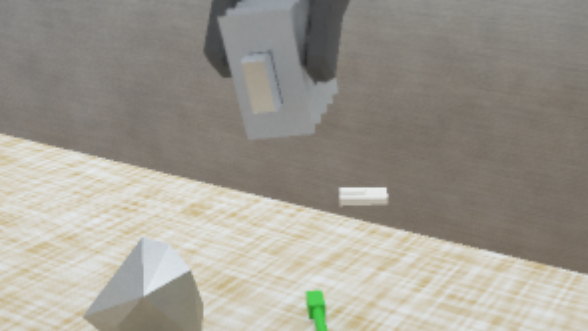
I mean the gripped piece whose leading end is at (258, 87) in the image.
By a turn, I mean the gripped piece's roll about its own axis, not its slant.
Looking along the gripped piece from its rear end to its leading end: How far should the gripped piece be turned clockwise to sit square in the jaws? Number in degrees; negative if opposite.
-8.7
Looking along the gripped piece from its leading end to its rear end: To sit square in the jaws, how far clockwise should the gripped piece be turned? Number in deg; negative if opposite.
8.7
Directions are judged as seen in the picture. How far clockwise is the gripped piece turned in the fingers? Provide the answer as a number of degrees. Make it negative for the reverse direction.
-8.7
